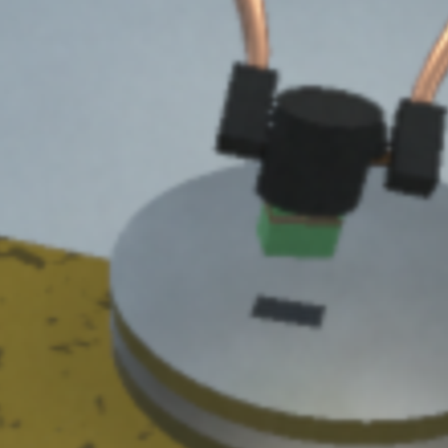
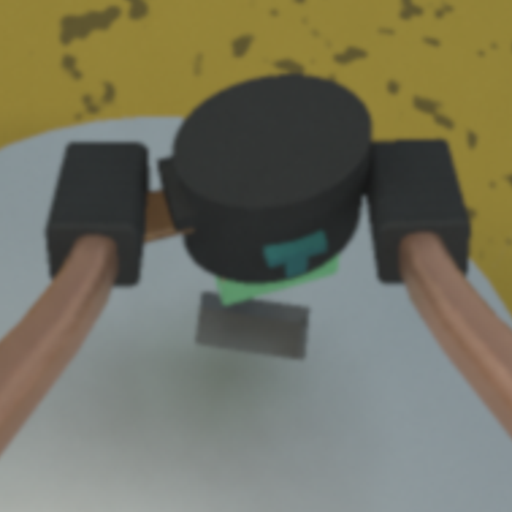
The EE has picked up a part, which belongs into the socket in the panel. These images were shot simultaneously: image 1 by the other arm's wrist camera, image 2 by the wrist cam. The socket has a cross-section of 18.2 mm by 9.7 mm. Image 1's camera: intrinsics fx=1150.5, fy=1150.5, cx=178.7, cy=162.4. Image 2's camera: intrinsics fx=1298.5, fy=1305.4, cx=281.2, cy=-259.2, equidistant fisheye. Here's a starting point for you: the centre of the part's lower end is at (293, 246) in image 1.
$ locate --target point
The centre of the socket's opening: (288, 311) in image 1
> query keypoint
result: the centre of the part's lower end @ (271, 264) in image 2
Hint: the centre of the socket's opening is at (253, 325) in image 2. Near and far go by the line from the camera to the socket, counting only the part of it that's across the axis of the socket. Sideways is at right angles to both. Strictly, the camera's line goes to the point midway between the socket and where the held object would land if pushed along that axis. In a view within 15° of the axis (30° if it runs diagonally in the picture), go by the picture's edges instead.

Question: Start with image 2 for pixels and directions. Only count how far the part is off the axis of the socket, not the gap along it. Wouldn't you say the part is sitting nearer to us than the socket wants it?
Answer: No
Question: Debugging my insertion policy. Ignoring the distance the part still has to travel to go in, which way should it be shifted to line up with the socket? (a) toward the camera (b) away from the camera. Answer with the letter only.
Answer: a
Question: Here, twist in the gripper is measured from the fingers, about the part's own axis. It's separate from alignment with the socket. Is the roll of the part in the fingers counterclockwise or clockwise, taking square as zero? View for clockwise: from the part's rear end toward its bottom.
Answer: Counterclockwise
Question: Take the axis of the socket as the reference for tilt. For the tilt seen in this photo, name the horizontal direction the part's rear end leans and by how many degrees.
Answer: Left, 8.6°
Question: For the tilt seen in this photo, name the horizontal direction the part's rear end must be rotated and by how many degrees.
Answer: Right, 8.6°
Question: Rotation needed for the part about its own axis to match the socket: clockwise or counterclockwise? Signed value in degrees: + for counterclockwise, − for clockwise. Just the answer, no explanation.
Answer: -23.1
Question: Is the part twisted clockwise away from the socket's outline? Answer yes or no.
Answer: No
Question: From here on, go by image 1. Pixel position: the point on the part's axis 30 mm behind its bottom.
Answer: (321, 142)
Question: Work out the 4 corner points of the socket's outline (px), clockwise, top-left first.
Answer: (256, 295), (326, 306), (320, 328), (249, 316)
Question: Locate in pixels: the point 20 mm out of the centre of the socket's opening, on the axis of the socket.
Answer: (292, 246)
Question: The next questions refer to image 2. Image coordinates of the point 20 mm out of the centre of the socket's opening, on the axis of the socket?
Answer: (272, 281)
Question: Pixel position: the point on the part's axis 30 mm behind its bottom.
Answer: (272, 173)
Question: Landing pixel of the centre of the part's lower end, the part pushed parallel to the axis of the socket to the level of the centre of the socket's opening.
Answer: (250, 312)
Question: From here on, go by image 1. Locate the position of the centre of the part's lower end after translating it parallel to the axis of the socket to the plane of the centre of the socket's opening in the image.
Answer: (288, 317)
